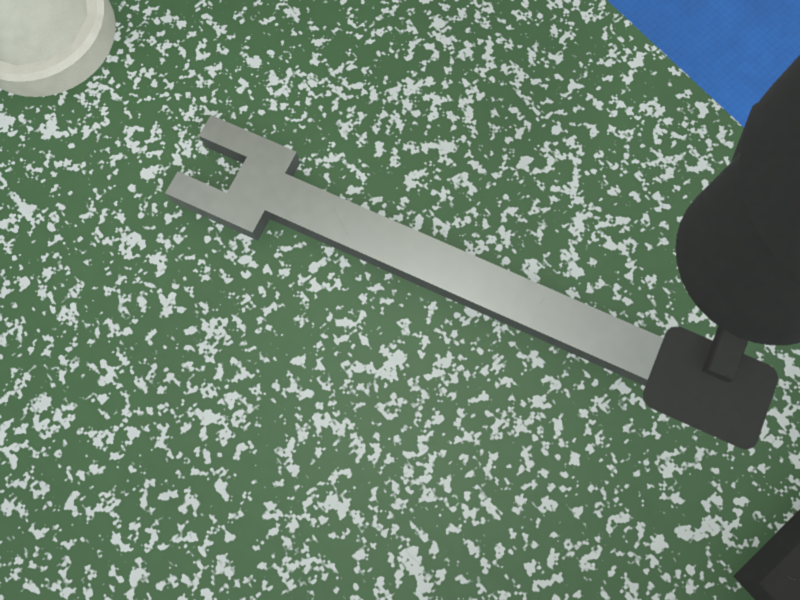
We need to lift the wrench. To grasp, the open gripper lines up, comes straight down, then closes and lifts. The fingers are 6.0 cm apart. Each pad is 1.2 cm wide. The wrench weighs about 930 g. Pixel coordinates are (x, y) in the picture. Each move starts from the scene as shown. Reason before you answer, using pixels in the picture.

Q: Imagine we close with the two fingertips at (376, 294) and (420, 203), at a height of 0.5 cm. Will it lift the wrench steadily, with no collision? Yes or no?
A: Way in: clear.
The fingers overlap it by 0.9 cm from their tips.
Width at the pads: 2.4 cm
Once gripped, the pads press on it head-on.
Weight: about 930 g
Center of mass: (398, 249), 0.1 cm horizontally from the middle of where it's gripped
The pads can hold that.
Answer: Yes

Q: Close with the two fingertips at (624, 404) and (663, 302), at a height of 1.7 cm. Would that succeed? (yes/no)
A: Way in: clear.
Between the pads: nothing. They close 0.2 cm short of it.
Answer: no

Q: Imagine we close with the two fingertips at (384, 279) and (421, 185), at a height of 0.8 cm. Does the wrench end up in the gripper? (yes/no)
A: Way in: clear.
The fingers overlap it by 0.7 cm from their tips.
Width at the pads: 2.4 cm
Once gripped, the pads press on it head-on.
Weight: about 930 g
Center of mass: (398, 249), 0.1 cm horizontally from the middle of where it's gripped
The pads can hold that.
Answer: yes

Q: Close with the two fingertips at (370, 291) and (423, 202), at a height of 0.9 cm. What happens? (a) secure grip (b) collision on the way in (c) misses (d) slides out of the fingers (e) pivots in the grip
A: Way in: clear.
The fingers overlap it by 0.5 cm from their tips.
Width at the pads: 2.5 cm
Once gripped, the pads press on it head-on.
Weight: about 930 g
Center of mass: (398, 249), 0.1 cm horizontally from the middle of where it's gripped
The pads can hold that.
Answer: a

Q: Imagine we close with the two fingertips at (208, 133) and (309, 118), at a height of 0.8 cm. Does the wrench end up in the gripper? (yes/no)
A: Way in: a finger hits the wrench at (204, 125).
Answer: no
